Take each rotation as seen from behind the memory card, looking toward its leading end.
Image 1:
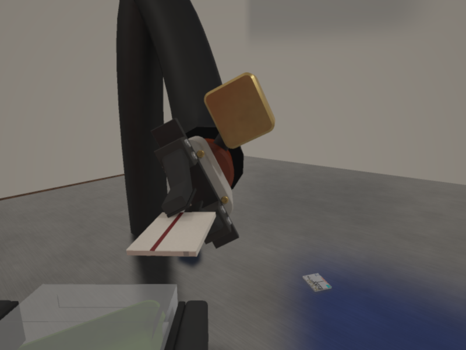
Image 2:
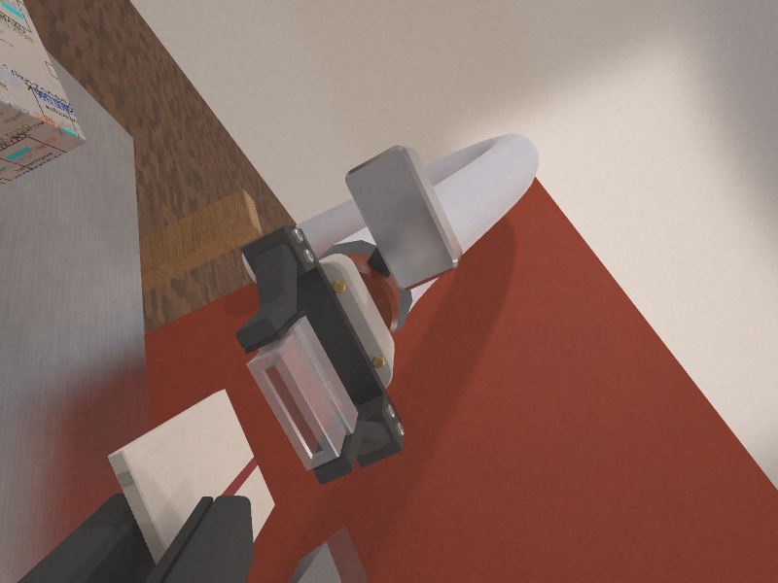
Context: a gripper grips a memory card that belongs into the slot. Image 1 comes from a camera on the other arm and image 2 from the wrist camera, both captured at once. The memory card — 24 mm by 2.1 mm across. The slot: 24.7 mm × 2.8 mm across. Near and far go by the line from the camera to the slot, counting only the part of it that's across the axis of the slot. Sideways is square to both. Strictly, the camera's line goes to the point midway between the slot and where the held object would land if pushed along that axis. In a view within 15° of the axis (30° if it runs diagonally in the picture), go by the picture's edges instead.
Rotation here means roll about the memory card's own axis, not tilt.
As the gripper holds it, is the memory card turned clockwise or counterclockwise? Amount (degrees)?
Counterclockwise, 23°

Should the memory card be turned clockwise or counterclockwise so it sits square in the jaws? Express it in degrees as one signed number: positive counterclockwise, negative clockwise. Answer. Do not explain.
-23
